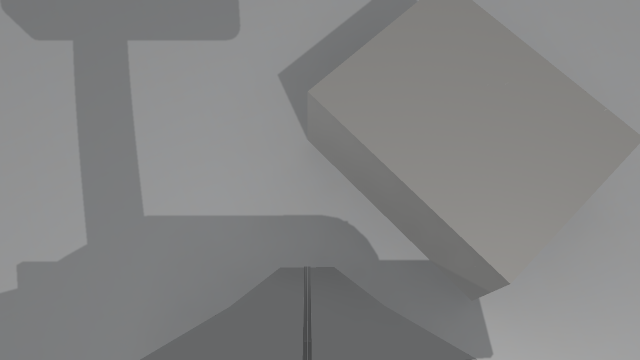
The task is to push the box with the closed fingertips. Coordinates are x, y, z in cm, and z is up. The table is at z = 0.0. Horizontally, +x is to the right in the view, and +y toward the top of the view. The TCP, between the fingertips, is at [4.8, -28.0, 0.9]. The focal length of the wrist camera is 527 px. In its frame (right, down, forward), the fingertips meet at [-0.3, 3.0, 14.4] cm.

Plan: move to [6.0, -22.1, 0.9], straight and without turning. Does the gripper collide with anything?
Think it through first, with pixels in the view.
Path of the gripper's tip: [307, 289] to [347, 98]
Height above the table: 0.9 cm to 0.9 cm
After 3.1 cm, a finger hits the box at [353, 162].
Answer: Yes.

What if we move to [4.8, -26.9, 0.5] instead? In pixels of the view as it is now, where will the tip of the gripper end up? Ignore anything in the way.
[307, 251]
